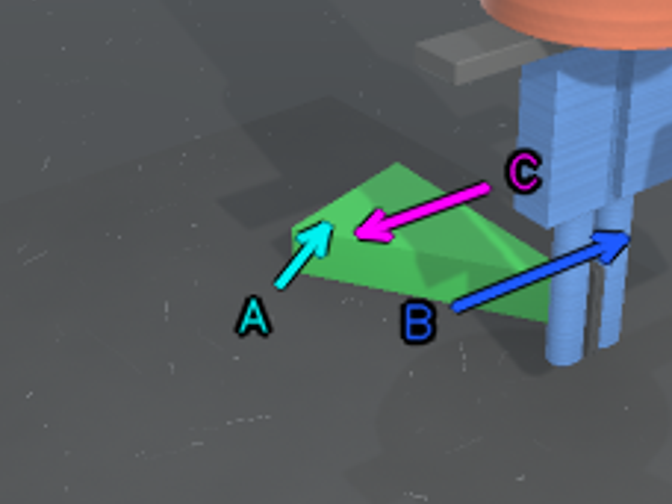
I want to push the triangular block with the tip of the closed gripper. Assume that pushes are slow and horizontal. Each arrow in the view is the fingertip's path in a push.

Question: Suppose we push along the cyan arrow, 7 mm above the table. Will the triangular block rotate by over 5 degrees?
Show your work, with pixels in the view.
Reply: The push goes from (280, 284) to (325, 227).
In the view, it goes mostly up.
The center of mass is at (420, 243).
The push's line passes left of the center of mass.
Pushing up, left of the center of mass, turns it clockwise.
Answer: Yes
